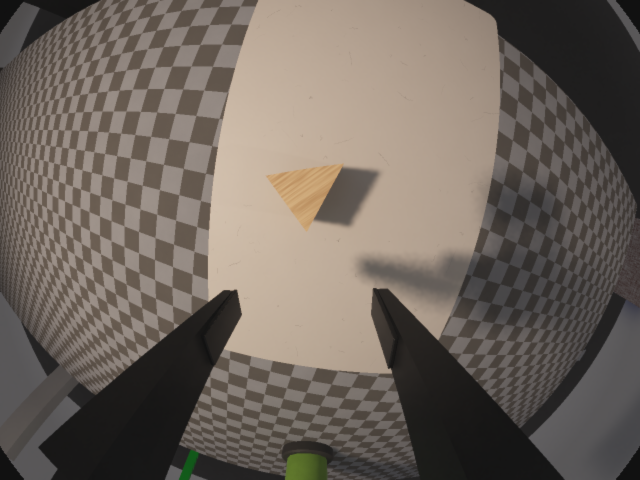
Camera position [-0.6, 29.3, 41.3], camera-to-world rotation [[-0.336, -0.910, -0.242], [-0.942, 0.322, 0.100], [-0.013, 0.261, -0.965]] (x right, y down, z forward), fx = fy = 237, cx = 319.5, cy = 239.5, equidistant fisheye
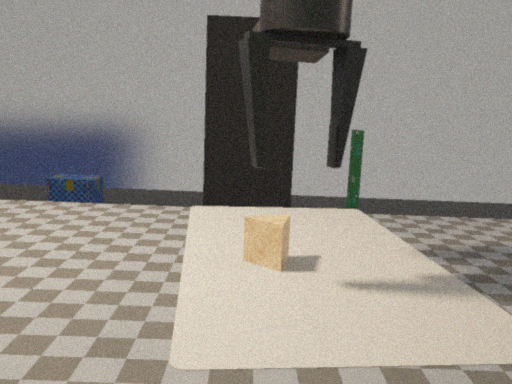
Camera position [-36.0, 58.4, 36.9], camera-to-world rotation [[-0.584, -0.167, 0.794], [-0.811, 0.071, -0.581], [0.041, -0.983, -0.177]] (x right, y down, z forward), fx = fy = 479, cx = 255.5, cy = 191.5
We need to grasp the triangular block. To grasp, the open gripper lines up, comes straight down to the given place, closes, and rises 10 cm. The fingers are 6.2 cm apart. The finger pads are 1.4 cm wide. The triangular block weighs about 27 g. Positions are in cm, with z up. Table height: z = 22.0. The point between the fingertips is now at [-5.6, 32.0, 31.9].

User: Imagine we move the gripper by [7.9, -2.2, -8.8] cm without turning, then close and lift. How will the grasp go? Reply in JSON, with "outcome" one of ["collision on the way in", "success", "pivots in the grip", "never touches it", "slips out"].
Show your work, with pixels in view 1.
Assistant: Open fingertips: [263, 146] and [344, 142]
Their height above the table: 1.2 cm
Way in: clear.
Between the pads: nothing. They close 1.1 cm to the side of it.
Answer: {"outcome": "never touches it"}

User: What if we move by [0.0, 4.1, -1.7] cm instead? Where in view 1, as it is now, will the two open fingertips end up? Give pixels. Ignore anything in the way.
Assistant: [194, 303] and [293, 307]

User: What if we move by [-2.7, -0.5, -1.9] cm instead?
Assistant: [277, 323] and [384, 320]

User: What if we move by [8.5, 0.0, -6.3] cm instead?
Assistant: [224, 147] and [313, 139]

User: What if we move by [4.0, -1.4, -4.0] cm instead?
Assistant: [255, 202] and [362, 198]
